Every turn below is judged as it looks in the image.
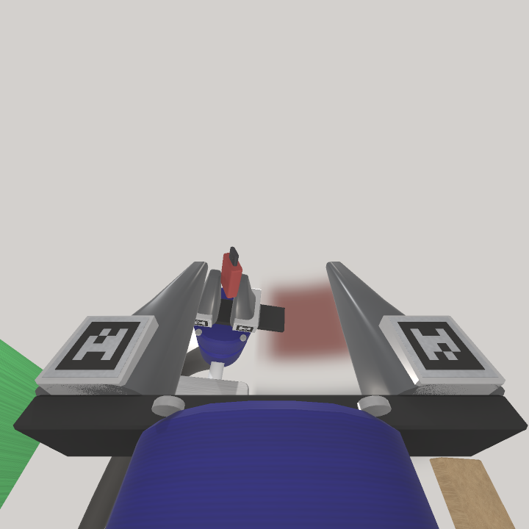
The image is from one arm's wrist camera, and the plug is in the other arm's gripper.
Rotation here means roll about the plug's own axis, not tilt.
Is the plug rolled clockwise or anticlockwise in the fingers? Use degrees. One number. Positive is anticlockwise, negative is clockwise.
26.8
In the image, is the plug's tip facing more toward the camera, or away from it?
toward
